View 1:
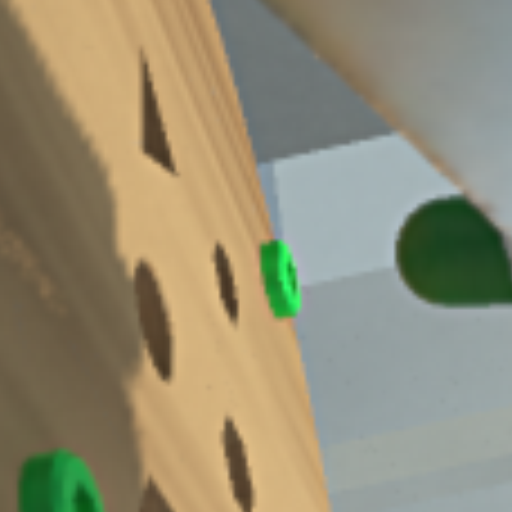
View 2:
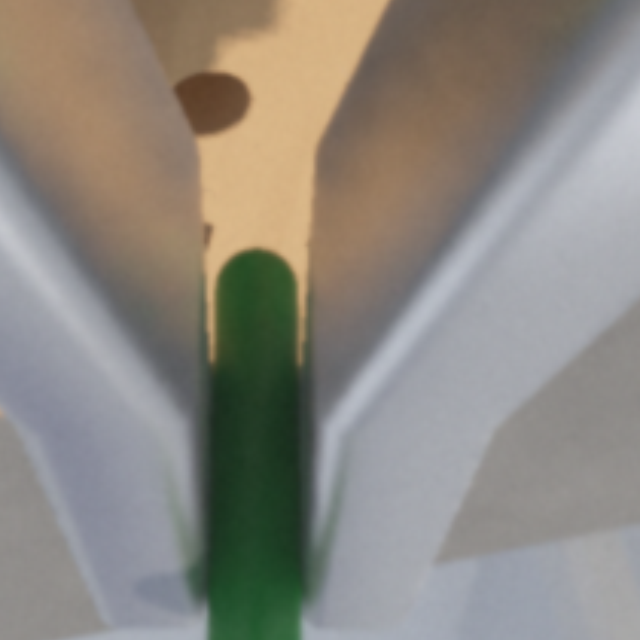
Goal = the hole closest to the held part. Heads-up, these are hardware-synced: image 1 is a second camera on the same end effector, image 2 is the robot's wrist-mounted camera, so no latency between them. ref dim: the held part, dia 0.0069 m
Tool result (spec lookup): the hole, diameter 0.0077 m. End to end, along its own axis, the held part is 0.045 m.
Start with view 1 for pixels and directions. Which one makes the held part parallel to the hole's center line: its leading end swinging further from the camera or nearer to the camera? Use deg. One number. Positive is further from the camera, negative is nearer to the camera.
-5

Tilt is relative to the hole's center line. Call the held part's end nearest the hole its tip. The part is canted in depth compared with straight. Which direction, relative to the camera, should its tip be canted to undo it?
Toward the camera

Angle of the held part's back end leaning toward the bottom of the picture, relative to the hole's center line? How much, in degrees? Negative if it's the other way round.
10

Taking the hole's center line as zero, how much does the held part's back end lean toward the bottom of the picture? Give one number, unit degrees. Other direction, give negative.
10

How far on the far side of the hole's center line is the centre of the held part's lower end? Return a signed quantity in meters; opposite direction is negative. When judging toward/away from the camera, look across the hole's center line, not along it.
0.001

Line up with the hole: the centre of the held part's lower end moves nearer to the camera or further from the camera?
nearer

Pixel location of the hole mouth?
[156, 319]

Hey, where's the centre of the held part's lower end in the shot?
[396, 253]

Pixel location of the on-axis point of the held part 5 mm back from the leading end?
[475, 251]

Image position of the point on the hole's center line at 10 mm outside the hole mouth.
[308, 285]

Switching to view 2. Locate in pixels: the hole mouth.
[207, 105]

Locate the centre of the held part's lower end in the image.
[256, 256]

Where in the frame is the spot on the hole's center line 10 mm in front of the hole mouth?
[229, 197]

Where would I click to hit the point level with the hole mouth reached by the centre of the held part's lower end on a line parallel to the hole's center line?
[221, 109]

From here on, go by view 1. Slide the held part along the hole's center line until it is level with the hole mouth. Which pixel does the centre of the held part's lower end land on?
[157, 307]

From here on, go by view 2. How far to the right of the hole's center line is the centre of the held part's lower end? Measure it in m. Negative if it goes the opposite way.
0.001

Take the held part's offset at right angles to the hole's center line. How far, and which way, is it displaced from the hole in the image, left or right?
1 mm right
